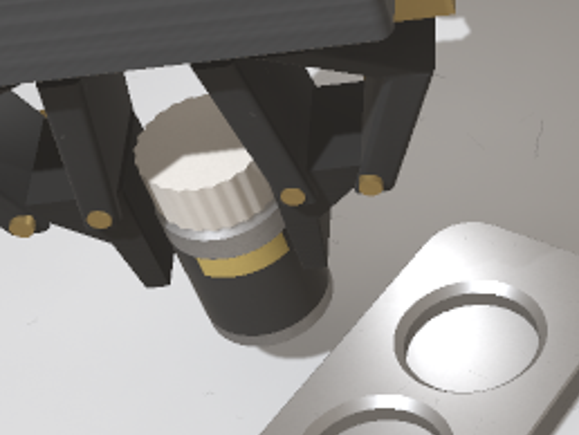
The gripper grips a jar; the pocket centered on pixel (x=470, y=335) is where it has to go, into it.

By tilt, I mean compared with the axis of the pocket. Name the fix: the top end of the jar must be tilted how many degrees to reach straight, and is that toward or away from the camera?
4.5 degrees away from the camera

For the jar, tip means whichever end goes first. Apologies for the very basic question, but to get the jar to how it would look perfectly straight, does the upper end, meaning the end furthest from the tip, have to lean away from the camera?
Yes

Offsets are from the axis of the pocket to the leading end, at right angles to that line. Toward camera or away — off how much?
20 mm away from the camera.

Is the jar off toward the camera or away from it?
away

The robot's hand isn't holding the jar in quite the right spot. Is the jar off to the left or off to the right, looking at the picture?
It's off to the left.

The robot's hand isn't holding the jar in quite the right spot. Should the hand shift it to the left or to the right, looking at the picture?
It should shift it to the right.

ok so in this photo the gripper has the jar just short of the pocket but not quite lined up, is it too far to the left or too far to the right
too far to the left

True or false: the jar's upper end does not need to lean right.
false
